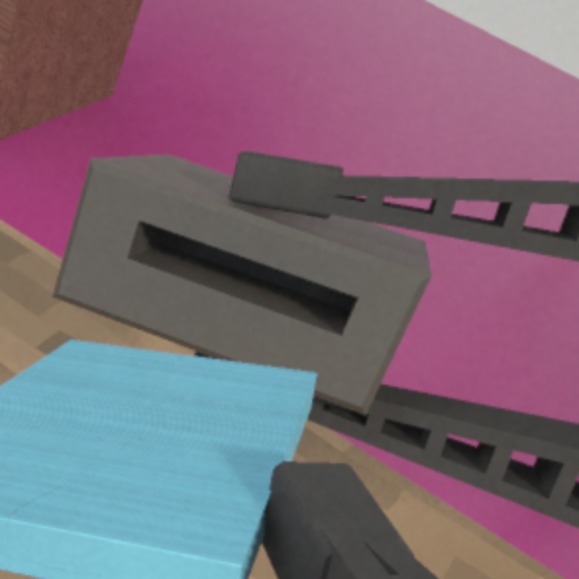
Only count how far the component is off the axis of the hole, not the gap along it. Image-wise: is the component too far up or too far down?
Too far down

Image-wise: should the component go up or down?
Up

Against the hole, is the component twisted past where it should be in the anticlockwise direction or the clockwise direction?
anticlockwise

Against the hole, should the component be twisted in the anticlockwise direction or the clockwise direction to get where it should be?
clockwise

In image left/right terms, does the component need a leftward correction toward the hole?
No

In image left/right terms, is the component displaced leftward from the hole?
Yes
